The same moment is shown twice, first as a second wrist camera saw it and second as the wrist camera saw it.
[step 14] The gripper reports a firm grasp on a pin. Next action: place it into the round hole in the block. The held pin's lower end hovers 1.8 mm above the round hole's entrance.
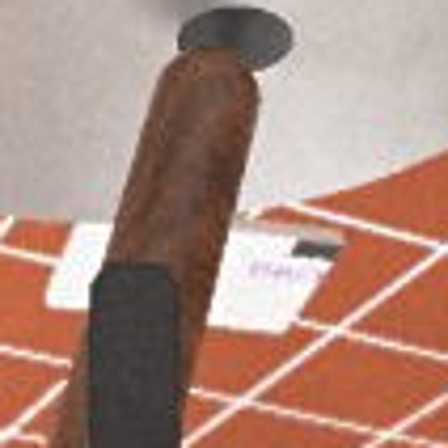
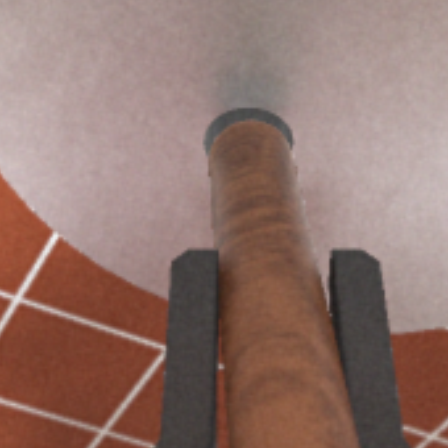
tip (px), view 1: (217, 60)
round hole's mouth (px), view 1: (235, 41)
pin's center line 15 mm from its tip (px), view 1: (174, 216)
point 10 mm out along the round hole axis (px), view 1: (239, 148)
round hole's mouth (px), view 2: (248, 142)
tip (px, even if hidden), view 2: (248, 143)
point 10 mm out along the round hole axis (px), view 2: (249, 210)
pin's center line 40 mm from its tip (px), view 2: (288, 410)
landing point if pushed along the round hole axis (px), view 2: (248, 132)
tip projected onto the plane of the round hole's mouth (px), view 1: (217, 41)
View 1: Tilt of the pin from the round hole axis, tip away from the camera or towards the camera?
away
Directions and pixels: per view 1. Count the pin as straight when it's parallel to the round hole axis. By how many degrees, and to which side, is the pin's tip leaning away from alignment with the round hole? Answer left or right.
14 degrees, right
